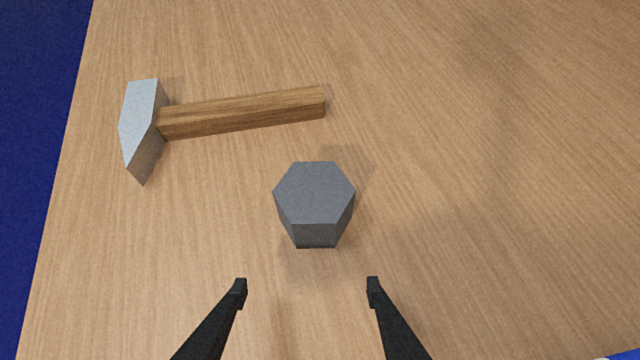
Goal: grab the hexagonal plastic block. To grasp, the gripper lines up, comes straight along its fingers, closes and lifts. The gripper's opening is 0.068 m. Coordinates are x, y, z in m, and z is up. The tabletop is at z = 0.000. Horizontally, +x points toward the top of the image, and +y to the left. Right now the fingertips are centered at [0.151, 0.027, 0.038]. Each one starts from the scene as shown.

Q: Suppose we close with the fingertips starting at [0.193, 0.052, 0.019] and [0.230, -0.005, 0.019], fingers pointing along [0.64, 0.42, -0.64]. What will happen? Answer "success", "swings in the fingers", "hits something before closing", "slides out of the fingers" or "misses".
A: success

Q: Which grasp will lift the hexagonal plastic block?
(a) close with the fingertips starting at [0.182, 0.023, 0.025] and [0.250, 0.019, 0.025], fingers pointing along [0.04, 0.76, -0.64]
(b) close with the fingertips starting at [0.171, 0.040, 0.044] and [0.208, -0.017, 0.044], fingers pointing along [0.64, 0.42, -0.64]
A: (a)

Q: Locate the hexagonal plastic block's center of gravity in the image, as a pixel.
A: [314, 205]

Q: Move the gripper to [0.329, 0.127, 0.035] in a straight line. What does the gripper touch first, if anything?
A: The hexagonal plastic block

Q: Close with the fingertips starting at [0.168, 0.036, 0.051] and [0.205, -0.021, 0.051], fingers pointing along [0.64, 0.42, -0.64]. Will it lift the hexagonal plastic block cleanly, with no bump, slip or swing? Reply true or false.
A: false

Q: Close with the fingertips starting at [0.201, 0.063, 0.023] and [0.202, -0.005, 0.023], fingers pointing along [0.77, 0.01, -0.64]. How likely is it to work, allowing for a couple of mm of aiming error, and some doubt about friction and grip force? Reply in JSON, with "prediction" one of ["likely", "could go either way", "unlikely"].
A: {"prediction": "could go either way"}
